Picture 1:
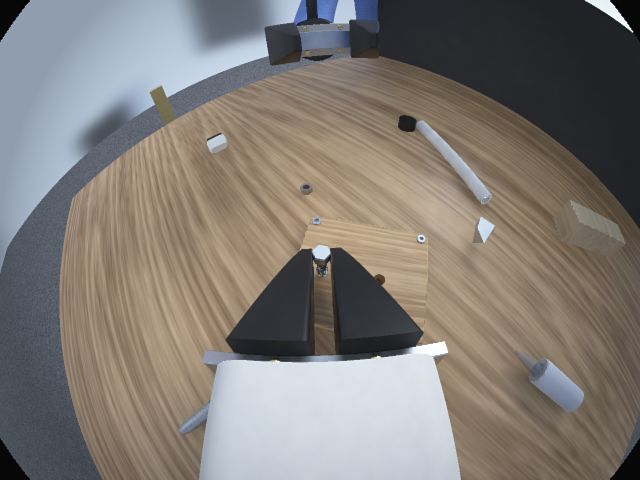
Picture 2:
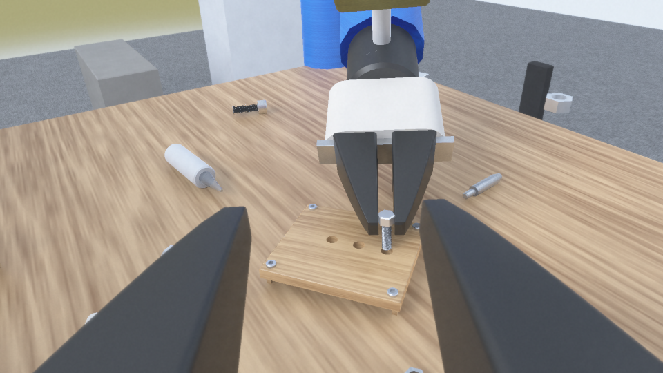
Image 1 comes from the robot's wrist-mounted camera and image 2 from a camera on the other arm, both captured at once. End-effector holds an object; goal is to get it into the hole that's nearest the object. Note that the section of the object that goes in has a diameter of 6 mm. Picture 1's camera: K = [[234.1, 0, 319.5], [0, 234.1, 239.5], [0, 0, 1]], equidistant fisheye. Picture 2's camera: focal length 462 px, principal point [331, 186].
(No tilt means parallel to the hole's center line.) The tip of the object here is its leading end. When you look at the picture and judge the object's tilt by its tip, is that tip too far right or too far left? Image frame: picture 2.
The tip is too far right.
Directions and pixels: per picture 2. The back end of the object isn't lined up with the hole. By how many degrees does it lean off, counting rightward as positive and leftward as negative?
-2.2°
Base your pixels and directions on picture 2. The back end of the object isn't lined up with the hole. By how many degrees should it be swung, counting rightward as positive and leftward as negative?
+2.2°
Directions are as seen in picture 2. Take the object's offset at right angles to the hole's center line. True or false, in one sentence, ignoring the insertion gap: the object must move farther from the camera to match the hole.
False, it must not move farther from the camera.
